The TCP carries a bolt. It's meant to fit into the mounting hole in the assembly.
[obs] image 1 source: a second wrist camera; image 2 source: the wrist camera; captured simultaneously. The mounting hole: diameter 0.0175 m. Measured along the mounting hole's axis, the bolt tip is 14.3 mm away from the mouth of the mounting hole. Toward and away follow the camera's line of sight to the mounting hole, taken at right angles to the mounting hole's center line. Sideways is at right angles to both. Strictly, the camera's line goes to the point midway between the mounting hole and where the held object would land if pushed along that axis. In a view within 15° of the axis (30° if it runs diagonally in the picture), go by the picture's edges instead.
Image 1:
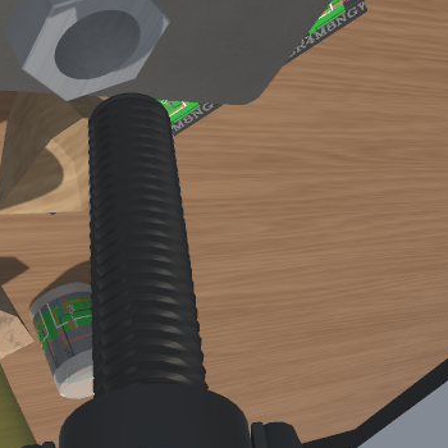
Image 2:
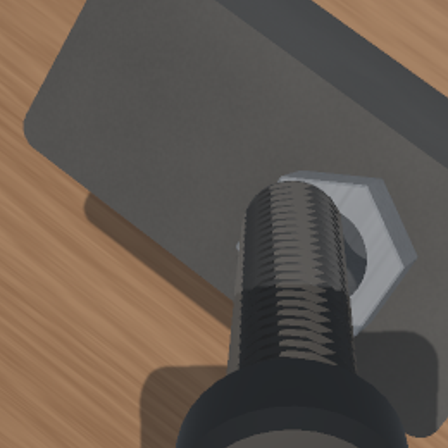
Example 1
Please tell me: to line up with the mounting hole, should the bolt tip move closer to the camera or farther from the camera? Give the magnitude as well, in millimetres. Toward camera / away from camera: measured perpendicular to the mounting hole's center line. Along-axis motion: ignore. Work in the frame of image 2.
3.7 mm farther

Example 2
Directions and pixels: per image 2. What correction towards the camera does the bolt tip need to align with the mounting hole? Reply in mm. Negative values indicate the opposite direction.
-3.7

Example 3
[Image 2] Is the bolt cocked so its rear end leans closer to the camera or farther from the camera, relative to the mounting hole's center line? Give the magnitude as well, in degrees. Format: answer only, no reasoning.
9.4° closer

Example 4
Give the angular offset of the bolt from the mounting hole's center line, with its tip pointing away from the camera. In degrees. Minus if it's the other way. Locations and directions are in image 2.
9.4

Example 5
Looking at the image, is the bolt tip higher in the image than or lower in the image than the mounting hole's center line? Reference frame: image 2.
Higher

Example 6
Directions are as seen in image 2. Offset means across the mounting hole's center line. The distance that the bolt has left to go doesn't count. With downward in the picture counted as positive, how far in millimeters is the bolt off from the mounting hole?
-6.6 mm

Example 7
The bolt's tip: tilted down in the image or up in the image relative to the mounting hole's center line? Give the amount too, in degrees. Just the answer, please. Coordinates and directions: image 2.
21.0° up

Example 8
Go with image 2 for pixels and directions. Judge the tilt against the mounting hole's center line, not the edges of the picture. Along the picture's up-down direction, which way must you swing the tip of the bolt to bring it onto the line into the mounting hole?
Downward
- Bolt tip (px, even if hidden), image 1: (129, 124)
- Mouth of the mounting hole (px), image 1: (98, 46)
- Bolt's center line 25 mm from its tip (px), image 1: (136, 218)
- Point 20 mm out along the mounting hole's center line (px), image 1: (138, 122)
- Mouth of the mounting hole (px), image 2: (317, 257)
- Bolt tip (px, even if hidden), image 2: (292, 225)
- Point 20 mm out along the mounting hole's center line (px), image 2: (279, 278)
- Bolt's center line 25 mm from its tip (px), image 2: (292, 295)
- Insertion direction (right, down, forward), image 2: [0.31, -0.22, 0.92]
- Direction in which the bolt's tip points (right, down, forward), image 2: [0.00, -0.46, 0.89]
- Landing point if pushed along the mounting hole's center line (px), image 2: (318, 213)
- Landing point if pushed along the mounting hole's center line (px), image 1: (102, 71)
